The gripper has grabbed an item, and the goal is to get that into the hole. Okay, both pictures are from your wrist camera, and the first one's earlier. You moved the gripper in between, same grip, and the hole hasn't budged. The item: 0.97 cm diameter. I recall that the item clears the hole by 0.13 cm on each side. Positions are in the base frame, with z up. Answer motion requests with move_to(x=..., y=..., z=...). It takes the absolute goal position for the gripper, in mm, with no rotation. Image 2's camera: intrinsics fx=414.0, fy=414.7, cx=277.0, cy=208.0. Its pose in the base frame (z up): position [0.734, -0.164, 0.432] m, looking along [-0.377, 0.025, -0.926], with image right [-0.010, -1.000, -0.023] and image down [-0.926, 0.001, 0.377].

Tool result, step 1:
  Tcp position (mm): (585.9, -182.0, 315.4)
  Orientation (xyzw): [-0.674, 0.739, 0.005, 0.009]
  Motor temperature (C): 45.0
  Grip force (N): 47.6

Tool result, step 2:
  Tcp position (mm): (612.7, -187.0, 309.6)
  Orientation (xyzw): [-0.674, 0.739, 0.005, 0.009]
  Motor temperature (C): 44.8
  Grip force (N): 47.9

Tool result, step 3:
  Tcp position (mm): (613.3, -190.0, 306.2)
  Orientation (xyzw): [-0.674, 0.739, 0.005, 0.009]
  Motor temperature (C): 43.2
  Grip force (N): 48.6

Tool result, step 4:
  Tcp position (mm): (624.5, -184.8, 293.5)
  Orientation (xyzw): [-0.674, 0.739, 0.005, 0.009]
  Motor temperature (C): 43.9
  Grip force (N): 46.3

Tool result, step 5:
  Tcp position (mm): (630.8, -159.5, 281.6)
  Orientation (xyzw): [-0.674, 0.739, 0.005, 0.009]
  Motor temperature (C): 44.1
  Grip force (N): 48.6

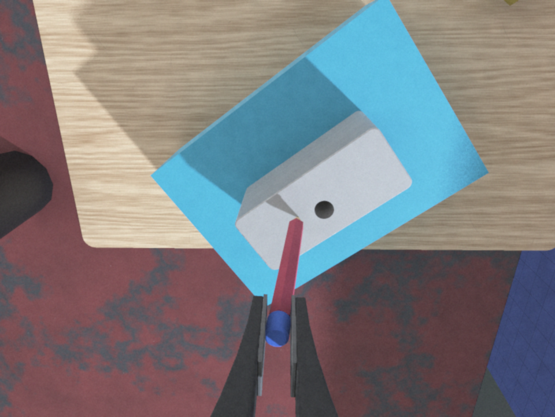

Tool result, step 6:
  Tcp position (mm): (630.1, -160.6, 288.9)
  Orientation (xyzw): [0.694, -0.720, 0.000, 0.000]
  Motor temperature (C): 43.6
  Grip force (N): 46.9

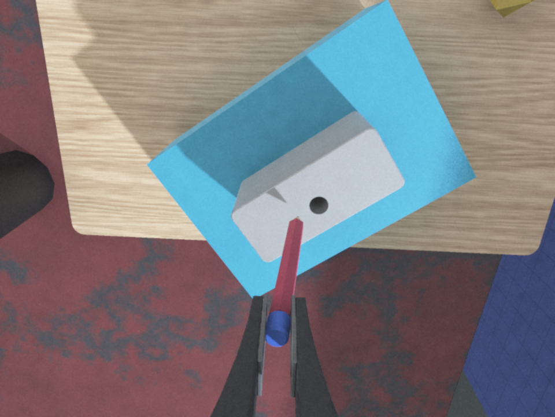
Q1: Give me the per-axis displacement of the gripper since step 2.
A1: (17.4, 26.4, -20.7)

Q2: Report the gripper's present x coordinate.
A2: 630.1

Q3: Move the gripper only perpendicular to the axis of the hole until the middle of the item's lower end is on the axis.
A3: move_to(x=634.8, y=-174.4, z=288.9)

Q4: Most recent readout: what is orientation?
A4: [0.694, -0.720, 0.000, 0.000]
